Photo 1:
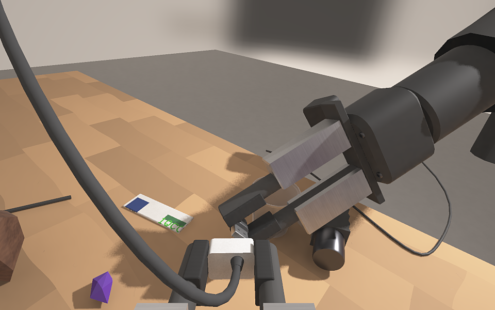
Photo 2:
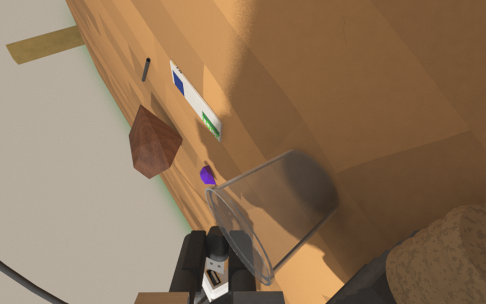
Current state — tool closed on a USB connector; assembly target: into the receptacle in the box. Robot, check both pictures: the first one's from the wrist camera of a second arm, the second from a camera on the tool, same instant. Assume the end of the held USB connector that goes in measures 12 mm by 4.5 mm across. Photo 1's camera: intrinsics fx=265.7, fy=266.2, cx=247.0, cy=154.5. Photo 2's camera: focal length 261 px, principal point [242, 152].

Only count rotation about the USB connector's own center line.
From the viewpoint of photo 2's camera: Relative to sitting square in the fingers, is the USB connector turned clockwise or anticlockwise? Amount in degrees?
Clockwise, 21°
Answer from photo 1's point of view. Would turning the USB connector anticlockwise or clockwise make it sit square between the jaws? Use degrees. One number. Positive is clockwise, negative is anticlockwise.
+21
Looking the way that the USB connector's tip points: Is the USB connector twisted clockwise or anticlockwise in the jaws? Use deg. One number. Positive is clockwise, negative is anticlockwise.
+21
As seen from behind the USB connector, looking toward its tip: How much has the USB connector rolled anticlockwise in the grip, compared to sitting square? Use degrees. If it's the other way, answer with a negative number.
-21
